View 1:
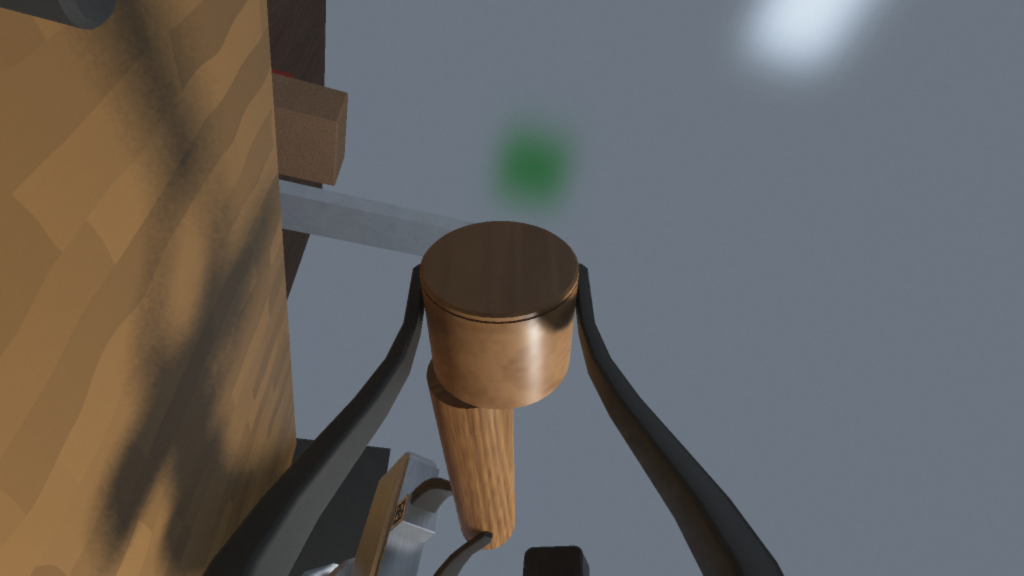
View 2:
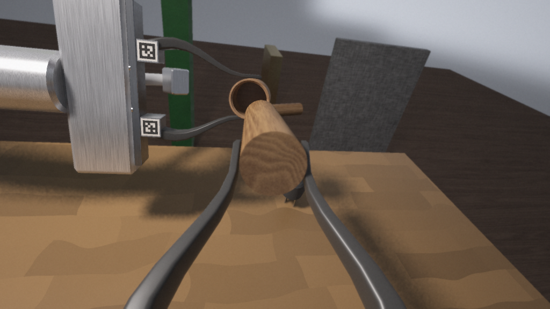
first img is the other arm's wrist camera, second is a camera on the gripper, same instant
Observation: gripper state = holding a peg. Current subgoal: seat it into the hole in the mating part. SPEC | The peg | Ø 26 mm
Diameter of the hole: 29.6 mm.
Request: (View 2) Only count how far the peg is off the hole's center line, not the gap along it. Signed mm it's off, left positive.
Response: -11.2 mm
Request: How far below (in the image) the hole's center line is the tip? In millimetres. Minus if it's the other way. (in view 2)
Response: 11.2
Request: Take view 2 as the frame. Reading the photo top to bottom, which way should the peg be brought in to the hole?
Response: Toward the top
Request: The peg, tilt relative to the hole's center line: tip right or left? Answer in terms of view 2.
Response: Left
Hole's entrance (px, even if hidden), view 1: (501, 354)
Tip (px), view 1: (469, 371)
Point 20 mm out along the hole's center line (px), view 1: (502, 403)
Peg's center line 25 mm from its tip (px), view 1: (474, 414)
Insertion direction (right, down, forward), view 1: [0.00, -0.77, -0.64]
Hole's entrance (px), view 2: (249, 99)
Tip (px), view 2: (261, 116)
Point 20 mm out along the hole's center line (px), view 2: (246, 102)
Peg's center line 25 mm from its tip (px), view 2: (262, 122)
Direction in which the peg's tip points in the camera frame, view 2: [-0.09, -0.29, 0.95]
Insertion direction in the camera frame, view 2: [0.01, -0.29, 0.96]
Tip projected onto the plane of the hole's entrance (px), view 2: (262, 112)
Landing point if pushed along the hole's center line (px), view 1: (465, 322)
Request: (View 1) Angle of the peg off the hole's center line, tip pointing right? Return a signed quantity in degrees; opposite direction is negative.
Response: -1
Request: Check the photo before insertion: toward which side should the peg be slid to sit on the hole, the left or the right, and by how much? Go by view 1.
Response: The right, 9.0 mm
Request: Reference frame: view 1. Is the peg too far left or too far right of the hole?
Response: left
